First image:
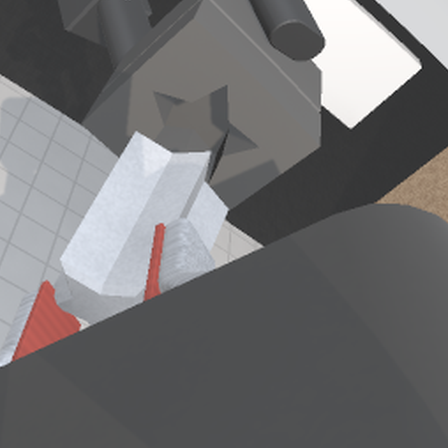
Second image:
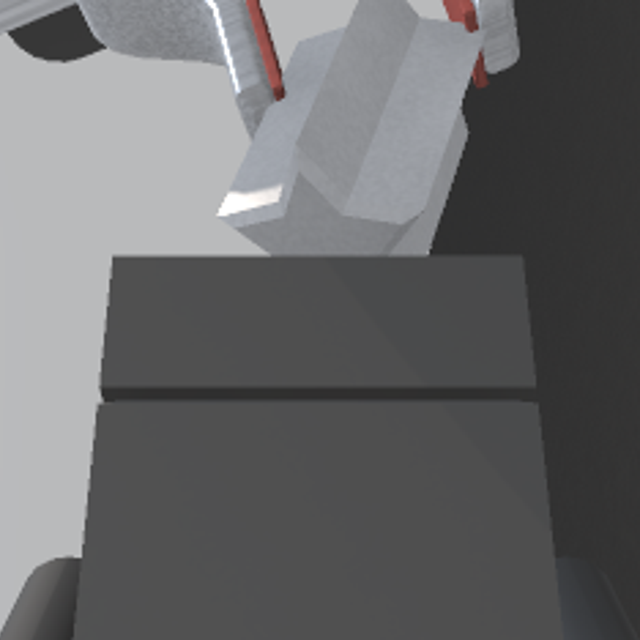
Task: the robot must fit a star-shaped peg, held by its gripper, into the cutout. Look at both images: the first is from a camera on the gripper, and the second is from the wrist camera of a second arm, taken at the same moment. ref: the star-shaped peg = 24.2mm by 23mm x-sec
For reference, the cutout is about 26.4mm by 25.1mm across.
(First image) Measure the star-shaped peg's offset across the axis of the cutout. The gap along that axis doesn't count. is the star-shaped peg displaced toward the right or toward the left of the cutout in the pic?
toward the left
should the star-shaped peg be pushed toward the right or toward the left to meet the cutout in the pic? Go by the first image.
toward the right
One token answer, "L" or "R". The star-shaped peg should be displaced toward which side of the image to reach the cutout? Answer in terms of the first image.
R
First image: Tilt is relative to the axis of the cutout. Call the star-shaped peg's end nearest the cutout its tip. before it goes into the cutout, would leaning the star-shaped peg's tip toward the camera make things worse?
yes
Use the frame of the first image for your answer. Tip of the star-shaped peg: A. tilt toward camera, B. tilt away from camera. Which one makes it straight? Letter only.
B
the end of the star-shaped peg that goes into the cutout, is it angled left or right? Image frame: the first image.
right
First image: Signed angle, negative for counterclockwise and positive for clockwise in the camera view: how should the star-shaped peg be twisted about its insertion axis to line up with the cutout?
-15°
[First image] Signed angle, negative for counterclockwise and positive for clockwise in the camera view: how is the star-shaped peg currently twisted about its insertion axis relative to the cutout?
15°
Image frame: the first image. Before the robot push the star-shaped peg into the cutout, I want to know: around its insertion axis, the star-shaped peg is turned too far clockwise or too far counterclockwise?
Too far clockwise
